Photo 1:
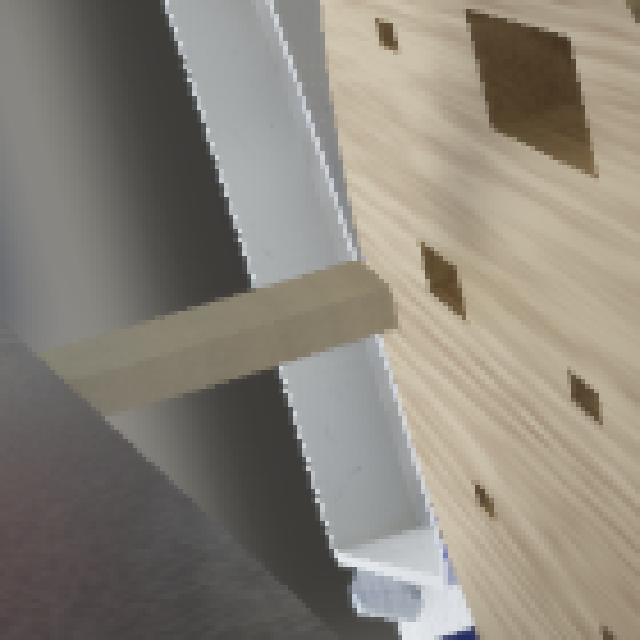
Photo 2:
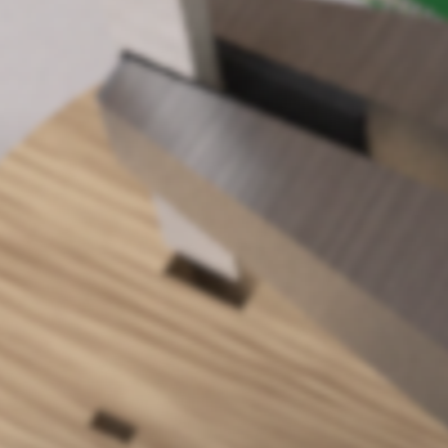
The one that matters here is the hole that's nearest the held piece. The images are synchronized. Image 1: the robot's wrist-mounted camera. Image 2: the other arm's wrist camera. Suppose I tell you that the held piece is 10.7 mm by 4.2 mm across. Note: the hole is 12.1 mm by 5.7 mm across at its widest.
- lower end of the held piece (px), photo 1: [379, 291]
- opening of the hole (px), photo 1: [442, 279]
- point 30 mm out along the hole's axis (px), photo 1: [140, 371]
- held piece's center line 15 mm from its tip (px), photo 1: [228, 337]
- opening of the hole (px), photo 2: [212, 275]
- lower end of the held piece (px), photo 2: [209, 248]
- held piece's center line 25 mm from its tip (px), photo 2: [187, 153]
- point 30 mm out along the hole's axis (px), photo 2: [185, 163]
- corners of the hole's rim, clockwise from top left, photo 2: [183, 239], [264, 277], [241, 312], [160, 273]
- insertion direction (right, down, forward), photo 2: [-0.04, 0.45, 0.89]
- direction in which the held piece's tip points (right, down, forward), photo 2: [-0.04, 0.45, 0.89]
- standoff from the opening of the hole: 0.63 cm
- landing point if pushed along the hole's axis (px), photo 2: [214, 271]
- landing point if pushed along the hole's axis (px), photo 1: [440, 272]
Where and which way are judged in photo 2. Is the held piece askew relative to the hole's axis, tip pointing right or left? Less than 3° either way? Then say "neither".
neither
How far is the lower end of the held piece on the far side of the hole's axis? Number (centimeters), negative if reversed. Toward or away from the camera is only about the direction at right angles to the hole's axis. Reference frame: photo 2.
0.06
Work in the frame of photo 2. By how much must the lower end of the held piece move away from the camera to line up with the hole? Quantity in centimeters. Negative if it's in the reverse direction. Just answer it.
-0.06
